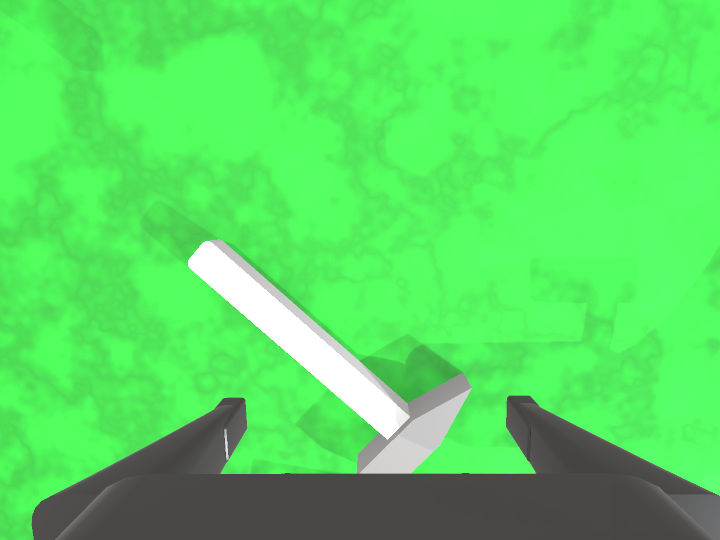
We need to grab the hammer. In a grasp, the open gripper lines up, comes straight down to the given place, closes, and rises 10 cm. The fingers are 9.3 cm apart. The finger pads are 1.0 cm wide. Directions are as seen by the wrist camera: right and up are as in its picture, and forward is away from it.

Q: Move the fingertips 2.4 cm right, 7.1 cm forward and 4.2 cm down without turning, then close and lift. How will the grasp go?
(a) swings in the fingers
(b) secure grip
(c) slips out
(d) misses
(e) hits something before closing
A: d

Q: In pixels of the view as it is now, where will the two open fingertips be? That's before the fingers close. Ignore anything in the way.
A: (327, 443) and (500, 442)
